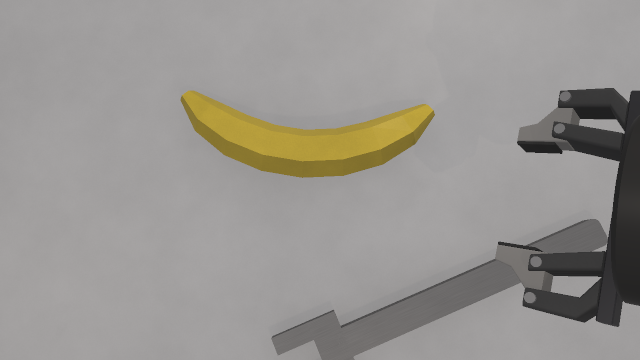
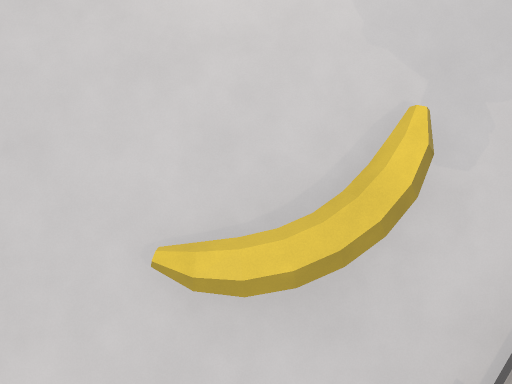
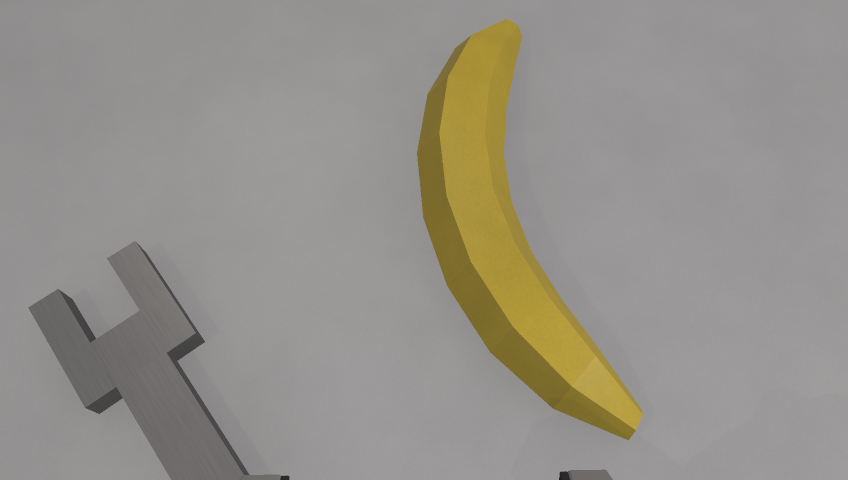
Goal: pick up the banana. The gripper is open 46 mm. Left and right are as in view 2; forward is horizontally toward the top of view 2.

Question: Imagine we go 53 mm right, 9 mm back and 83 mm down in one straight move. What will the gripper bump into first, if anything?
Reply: Nothing
